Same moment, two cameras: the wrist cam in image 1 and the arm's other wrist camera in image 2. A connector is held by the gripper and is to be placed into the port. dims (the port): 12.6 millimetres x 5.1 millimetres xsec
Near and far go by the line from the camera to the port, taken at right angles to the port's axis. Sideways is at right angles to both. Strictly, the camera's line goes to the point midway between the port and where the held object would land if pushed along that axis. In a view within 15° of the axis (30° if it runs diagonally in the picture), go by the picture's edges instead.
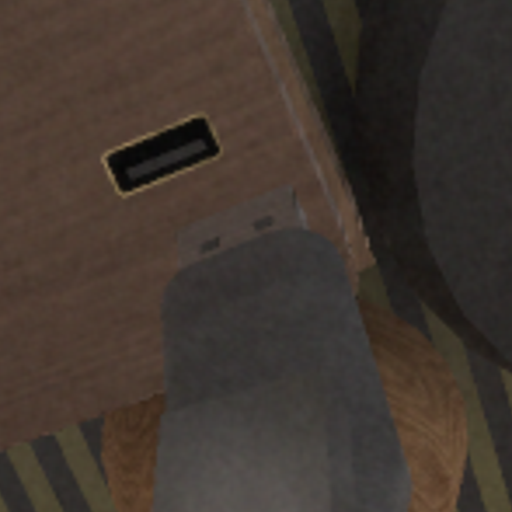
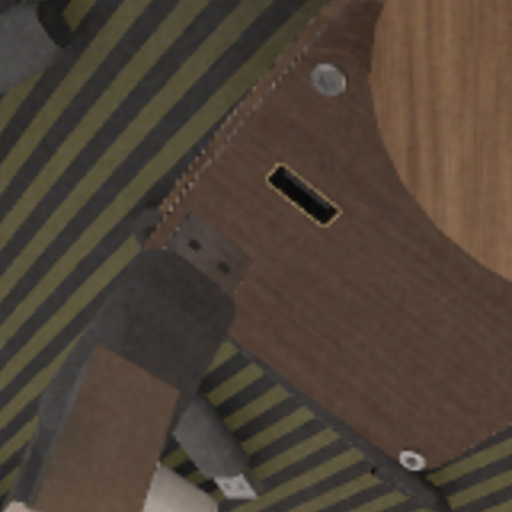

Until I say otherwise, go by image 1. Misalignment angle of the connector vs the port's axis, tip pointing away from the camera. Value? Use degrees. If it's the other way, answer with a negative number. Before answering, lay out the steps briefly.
Tip at (241, 224)
20 mm back along its center line: (261, 340)
If it were straight, that would be at (247, 313)
The difference has a component of 27.6 px away from the camera
At about 10.94 px/mm, that's 27.6 / 10.94 = 2.5 mm
Its rear end leans asin(2.5 / 20) = 7° that way, so its tip points towards the camera
So: -7
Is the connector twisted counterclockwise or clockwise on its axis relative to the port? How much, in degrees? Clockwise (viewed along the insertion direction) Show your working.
Across its tip, its midline runs from (184, 247) to (298, 200)
Matched to the port, that would run from (184, 247) to (298, 200)
So it's rolled about 0°
So: 0°
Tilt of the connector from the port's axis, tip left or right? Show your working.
Tip at (241, 224)
20 mm back along its center line: (261, 340)
If it were straight, that would be at (247, 313)
The difference has a component of 14.9 px right
At about 12.31 px/mm, that's 14.9 / 12.31 = 1.2 mm
Its rear end leans asin(1.2 / 20) = 3° that way, so its tip points left
So: Left
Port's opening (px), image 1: (162, 155)
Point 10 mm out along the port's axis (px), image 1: (159, 184)
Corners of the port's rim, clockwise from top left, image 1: (103, 156), (203, 114), (221, 153), (122, 194)
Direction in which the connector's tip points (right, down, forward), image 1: [-0.09, -0.33, 0.94]
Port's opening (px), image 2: (302, 195)
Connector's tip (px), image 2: (215, 243)
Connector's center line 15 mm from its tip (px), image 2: (177, 302)
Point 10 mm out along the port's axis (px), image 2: (279, 232)
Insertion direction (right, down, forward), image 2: [0.30, -0.71, 0.64]
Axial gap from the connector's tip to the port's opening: 22.8 mm
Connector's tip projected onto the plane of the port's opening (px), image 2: (274, 156)
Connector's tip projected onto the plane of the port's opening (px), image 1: (235, 151)
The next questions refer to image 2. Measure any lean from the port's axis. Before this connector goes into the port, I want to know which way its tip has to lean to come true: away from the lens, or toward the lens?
Toward the lens
